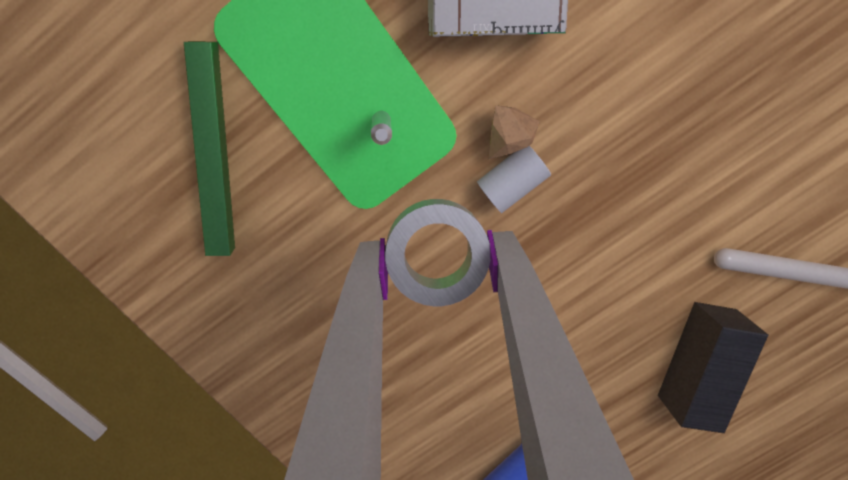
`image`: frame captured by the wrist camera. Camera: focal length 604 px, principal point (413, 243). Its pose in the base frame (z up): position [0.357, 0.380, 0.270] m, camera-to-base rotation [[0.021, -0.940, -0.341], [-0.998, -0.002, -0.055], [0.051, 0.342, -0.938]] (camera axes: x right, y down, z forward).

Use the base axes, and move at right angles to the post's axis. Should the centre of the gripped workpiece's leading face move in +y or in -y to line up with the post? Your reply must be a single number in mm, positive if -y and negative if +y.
-16.0
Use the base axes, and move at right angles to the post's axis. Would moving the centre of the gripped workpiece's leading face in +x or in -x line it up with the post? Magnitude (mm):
22.2 mm +x
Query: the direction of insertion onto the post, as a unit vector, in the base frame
[0.00, 0.00, -1.00]
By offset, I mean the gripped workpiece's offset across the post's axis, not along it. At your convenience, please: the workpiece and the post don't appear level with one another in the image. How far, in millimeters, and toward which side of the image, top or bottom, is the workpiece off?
Toward the bottom, 22.6 mm
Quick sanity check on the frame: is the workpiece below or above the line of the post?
Below
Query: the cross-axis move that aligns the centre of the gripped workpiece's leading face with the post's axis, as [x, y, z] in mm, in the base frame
[22.2, 16.0, 0.0]
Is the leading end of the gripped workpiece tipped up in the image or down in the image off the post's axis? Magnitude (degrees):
7° down
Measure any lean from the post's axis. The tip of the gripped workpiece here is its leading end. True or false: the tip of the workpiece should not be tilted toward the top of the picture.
False
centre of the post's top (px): (381, 135)
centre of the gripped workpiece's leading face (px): (435, 247)
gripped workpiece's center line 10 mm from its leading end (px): (438, 256)
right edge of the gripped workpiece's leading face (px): (485, 247)
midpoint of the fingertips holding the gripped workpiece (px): (436, 247)
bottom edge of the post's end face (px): (381, 141)
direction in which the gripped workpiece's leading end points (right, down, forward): [-0.03, -0.23, 0.97]
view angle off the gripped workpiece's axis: 14°
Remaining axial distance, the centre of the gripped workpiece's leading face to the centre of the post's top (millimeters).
Unclear when looking along the axis: roughly 50 to 74 mm. A look from the side would help.
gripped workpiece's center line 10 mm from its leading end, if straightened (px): (438, 260)
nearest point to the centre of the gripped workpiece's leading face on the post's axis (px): (381, 173)
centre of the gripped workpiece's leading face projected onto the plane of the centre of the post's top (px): (422, 192)
